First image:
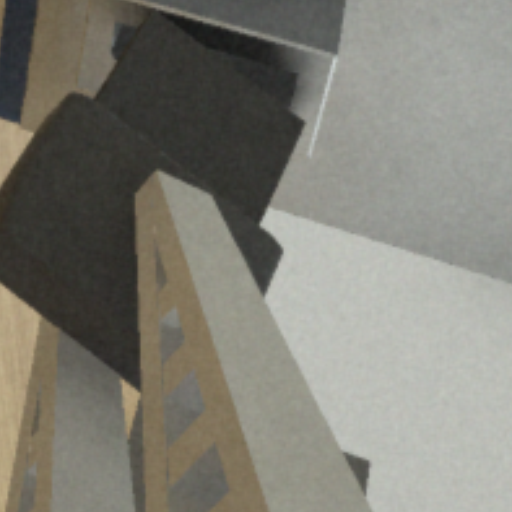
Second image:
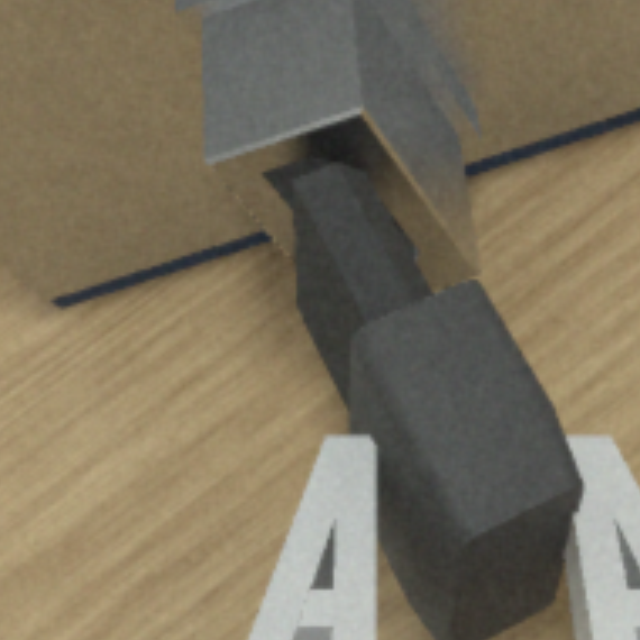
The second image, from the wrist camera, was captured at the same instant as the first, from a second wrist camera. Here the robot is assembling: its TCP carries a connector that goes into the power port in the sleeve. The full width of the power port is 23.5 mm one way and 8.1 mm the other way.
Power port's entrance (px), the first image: (199, 73)
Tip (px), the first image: (216, 75)
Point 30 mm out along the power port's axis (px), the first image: (146, 235)
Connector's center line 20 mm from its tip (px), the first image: (147, 205)
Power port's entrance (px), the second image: (351, 223)
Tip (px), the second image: (328, 231)
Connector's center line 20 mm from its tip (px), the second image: (424, 412)
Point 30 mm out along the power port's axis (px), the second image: (380, 531)
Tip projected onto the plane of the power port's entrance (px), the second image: (327, 216)
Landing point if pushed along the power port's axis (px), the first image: (219, 68)
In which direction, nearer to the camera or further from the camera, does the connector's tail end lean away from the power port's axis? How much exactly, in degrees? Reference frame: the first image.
19° further
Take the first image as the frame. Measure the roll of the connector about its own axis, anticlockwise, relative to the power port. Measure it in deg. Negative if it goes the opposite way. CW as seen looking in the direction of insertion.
-23
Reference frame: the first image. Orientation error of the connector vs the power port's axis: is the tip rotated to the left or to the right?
Right
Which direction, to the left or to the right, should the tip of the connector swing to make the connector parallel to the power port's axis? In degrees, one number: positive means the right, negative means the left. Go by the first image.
-9
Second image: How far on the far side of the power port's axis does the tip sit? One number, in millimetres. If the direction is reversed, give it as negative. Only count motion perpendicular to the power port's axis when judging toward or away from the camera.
-1.5
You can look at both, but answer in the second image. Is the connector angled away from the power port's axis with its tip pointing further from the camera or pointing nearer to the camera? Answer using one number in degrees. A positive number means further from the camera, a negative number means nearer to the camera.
-3
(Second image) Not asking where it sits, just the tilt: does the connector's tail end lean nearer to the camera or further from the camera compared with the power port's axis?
Further
